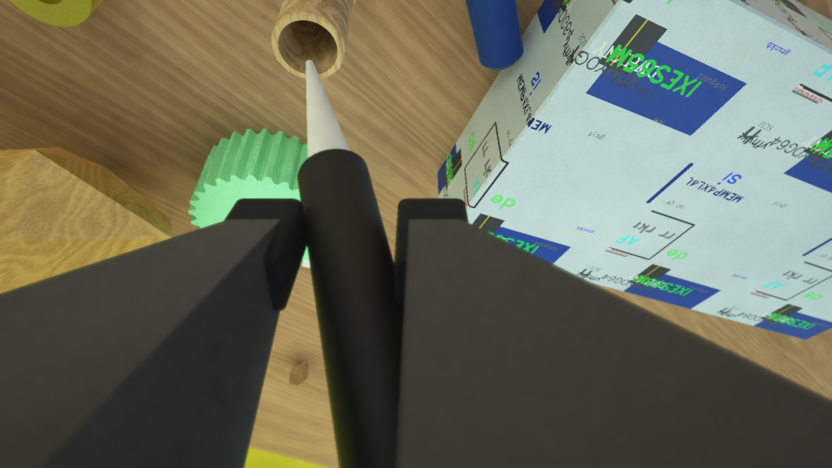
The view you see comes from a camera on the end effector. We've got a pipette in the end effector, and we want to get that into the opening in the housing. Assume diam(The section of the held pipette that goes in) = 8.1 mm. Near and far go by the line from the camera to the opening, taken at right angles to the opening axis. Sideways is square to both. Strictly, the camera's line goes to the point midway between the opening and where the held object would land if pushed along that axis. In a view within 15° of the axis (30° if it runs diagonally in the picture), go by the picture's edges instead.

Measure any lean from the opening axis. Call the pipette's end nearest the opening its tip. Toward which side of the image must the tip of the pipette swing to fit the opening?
Right
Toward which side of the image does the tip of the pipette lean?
Left
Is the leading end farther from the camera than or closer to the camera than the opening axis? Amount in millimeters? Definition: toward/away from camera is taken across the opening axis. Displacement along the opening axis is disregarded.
Farther, 2.8 mm
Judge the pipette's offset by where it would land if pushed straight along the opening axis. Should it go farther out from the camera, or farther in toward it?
Farther in toward the camera, 2.8 mm.
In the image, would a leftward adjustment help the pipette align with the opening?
Yes
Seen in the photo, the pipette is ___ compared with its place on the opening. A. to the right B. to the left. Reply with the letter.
A
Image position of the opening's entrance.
[308, 48]
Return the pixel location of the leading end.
[309, 63]
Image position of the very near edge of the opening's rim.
[314, 22]
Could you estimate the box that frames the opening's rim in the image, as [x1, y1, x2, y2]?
[278, 20, 337, 74]
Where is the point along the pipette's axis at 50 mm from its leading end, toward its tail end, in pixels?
[348, 246]
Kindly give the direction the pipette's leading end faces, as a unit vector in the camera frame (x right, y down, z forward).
[-0.25, -0.75, 0.61]
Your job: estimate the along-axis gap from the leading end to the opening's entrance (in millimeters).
0.6 mm
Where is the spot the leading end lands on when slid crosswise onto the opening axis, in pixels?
[307, 50]
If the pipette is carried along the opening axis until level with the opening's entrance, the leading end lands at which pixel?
[310, 61]
